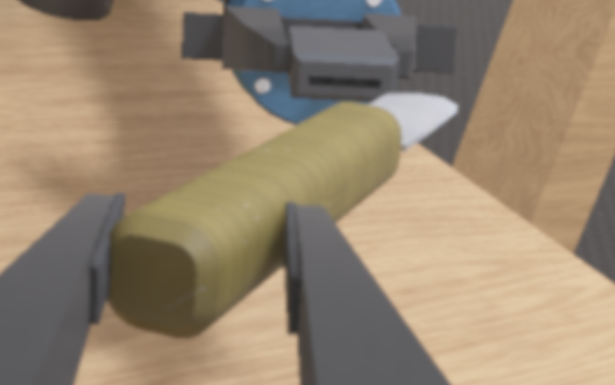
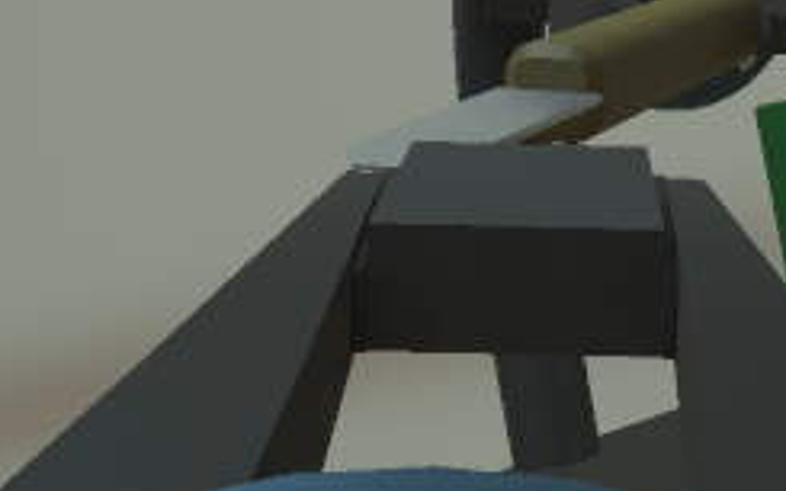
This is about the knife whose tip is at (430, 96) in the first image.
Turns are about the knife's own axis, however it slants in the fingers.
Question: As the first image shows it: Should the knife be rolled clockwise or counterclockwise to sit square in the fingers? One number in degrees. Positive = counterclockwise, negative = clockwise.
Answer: 2
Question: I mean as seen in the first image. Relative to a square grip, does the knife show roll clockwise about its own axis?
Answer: Yes
